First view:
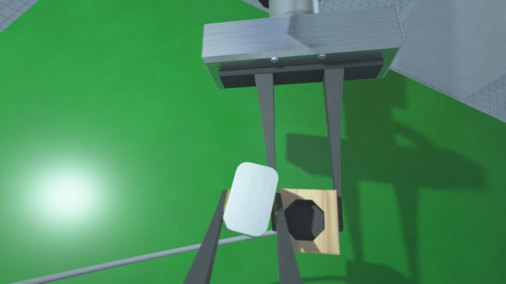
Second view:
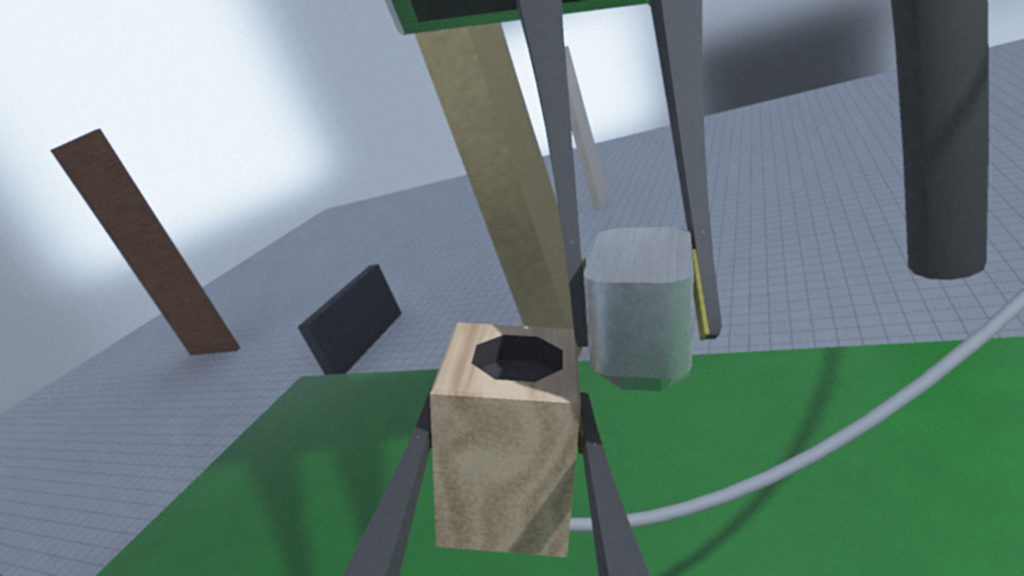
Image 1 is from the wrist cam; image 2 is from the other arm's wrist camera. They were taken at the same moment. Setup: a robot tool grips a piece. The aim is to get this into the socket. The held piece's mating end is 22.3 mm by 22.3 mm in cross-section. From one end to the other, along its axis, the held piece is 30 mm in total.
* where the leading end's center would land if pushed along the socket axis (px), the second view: [641, 376]
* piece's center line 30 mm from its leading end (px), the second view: [640, 253]
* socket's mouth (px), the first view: [304, 219]
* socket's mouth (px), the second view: [518, 356]

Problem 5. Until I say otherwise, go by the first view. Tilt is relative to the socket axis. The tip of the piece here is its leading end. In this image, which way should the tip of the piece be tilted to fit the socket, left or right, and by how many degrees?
Right, 8 degrees

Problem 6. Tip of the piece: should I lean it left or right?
Right.
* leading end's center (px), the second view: [642, 366]

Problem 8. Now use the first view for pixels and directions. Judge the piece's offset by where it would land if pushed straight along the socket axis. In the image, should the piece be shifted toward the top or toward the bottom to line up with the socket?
Toward the bottom

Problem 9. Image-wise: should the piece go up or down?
Down
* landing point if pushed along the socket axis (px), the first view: [252, 207]
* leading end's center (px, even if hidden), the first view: [251, 206]
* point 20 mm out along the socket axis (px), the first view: [305, 215]
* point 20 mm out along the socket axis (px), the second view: [520, 287]

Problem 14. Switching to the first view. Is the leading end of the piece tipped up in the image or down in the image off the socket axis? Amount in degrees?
0 deg
